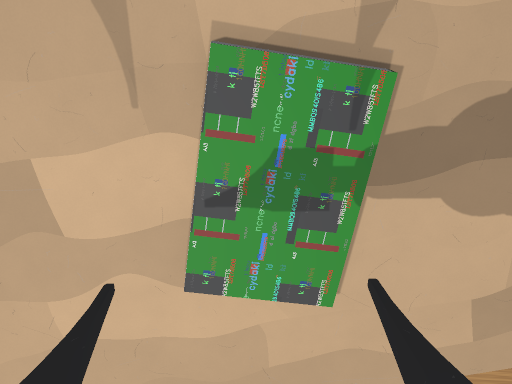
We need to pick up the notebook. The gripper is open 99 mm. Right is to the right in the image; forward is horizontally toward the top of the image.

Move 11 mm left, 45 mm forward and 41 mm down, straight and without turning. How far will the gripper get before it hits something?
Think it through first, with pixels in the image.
Path of the gripper's tip: [242, 284] to [214, 142]
Height above the table: 73 mm to 32 mm
Nothing is in the way.
Answer: All the way

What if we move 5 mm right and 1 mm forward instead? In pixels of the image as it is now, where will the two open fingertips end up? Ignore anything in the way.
[126, 284] and [379, 279]

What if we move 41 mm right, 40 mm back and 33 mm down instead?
[226, 311] and [422, 307]
